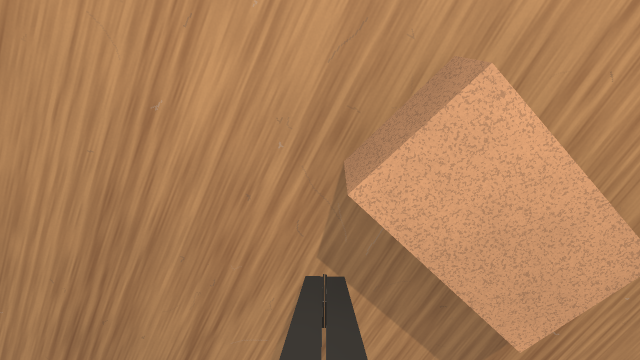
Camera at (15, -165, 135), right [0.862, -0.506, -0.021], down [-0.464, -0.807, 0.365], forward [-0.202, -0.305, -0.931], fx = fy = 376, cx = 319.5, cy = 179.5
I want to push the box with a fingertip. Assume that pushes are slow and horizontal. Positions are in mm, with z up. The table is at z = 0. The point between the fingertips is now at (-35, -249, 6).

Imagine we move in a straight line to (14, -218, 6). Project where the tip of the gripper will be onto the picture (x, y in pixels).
(397, 171)

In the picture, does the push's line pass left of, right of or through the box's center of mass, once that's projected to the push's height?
Left of it

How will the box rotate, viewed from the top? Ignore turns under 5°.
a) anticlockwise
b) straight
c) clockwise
c
